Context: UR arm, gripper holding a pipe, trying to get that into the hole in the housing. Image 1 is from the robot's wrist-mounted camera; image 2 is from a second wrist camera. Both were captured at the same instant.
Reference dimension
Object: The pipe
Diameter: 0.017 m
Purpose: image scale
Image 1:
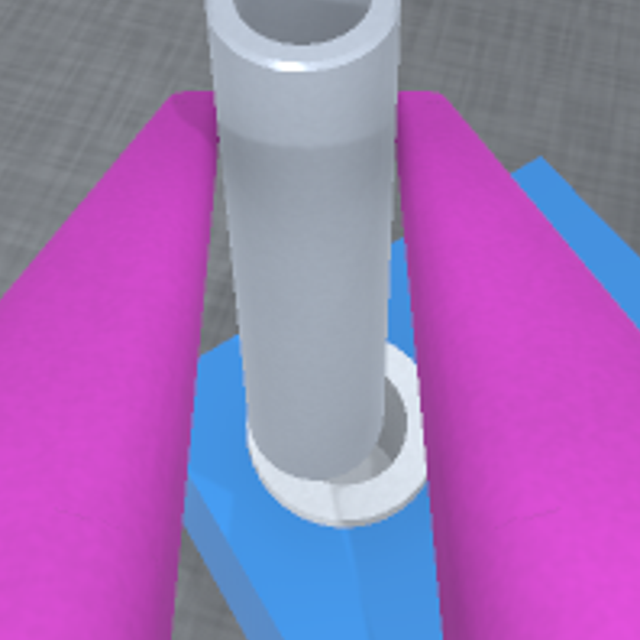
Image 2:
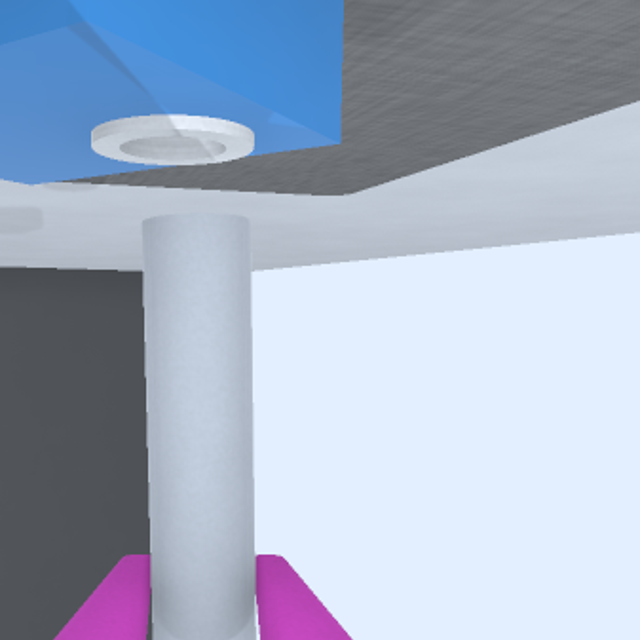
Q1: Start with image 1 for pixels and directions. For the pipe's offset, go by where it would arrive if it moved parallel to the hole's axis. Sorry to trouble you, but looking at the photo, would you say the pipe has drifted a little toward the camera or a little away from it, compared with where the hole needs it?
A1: toward
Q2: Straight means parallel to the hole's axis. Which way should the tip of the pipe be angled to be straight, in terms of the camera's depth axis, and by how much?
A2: Toward the camera, 1.8°
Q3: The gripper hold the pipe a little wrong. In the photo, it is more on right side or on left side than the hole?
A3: Left side
